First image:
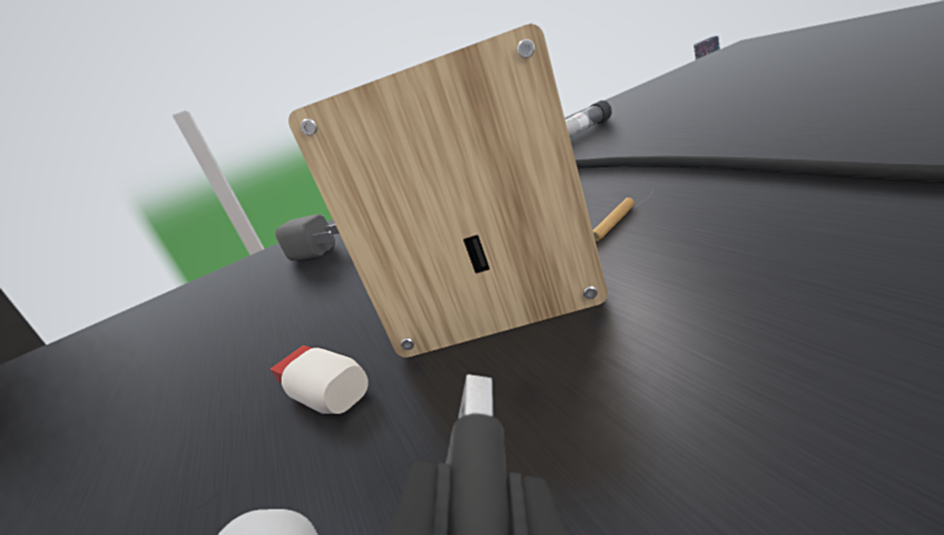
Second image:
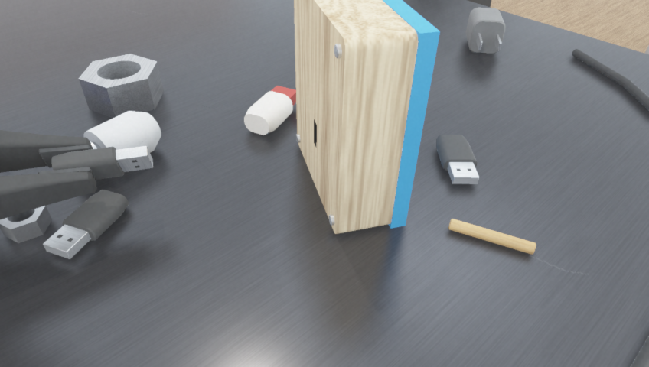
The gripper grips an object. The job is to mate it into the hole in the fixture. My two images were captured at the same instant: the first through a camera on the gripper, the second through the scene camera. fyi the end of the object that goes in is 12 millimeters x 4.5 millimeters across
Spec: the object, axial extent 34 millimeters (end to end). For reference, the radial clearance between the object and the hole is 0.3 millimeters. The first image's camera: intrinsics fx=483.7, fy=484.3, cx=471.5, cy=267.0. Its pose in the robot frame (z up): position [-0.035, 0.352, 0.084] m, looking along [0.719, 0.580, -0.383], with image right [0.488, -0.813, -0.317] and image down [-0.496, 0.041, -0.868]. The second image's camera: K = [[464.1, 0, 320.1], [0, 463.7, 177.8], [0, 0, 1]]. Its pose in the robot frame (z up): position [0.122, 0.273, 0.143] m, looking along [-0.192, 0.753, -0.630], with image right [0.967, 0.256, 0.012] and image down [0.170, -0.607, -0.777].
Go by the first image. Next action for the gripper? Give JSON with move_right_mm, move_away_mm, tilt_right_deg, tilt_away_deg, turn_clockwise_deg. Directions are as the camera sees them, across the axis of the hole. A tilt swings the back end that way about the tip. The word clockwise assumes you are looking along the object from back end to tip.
{"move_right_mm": 0.0, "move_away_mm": 0.0, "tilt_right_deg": 0, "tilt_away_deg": 0, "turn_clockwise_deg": -28}
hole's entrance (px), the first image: (476, 254)
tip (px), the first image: (473, 402)
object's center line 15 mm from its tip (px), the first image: (472, 467)
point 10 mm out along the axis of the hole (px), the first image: (476, 267)
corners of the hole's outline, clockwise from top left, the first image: (462, 238), (478, 234), (490, 269), (475, 274)
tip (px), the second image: (150, 157)
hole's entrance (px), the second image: (315, 133)
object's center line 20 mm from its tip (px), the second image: (98, 164)
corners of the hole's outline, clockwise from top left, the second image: (313, 118), (316, 124), (316, 148), (313, 142)
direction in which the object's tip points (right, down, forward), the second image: [0.97, -0.16, 0.21]
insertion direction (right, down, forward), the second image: [0.97, -0.16, 0.21]
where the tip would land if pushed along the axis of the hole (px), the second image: (315, 134)
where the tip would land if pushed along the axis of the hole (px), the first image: (476, 254)
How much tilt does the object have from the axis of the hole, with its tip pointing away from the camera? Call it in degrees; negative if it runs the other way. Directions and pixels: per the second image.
0
